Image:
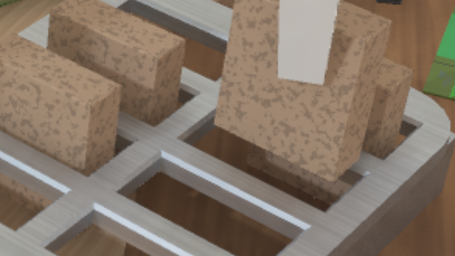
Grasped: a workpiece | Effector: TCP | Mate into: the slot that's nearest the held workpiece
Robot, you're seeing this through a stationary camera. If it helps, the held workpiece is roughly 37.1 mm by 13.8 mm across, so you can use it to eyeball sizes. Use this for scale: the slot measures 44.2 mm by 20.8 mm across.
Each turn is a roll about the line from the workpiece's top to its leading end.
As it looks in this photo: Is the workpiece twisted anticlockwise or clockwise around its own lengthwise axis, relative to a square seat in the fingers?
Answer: Clockwise
